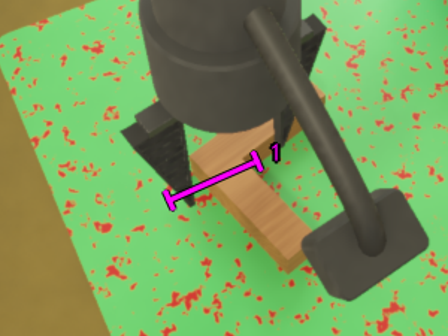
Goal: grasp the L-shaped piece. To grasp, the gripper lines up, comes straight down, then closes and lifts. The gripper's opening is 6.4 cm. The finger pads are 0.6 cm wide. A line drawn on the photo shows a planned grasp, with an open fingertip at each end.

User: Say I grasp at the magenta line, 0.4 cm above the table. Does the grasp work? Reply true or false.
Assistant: false
